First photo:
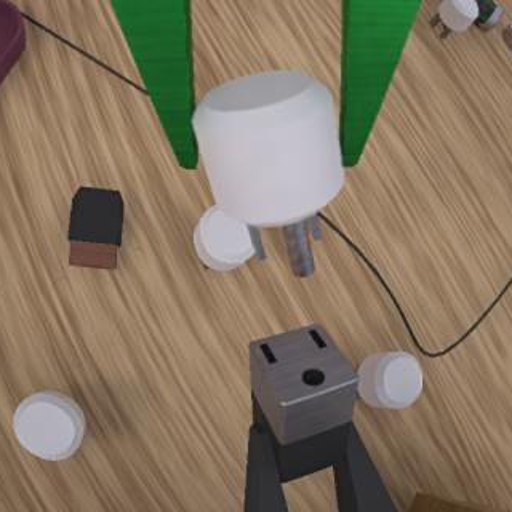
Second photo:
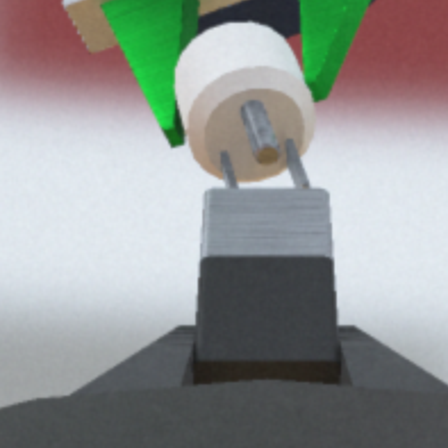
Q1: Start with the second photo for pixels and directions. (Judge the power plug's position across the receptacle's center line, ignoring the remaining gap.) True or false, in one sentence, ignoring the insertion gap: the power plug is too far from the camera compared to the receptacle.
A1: True, it is too far from the camera.
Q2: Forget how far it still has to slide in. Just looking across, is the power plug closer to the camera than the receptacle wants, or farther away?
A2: farther away
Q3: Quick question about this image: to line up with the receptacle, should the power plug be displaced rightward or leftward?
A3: It should be displaced leftward.
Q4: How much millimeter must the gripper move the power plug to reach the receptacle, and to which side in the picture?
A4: 1 mm to the left
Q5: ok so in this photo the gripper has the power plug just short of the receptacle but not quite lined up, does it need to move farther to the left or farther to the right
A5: farther to the left
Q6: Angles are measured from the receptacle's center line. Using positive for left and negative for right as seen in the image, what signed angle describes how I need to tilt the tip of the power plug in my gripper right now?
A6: 12°
